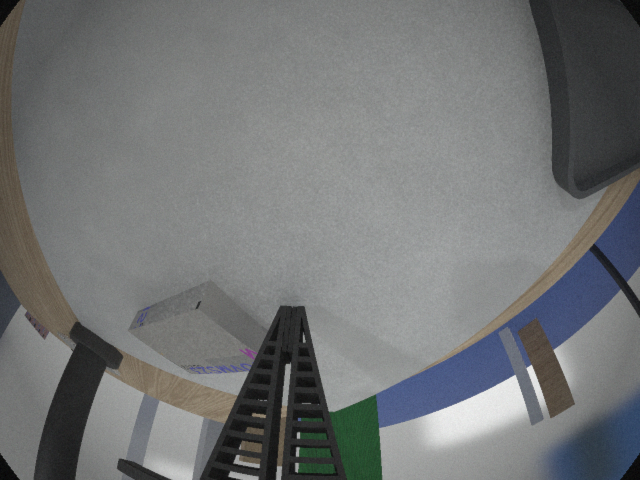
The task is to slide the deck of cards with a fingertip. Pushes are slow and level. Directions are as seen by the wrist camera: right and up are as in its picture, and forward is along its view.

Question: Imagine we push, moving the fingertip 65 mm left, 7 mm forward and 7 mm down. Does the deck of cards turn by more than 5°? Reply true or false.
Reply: true
